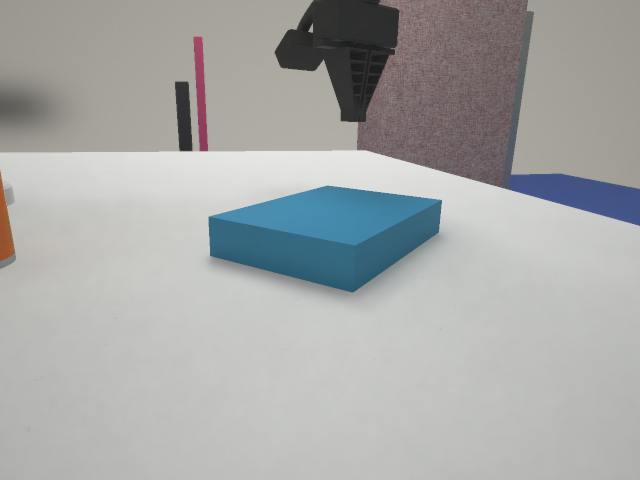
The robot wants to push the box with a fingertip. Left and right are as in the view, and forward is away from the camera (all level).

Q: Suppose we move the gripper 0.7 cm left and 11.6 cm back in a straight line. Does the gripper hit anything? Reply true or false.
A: false
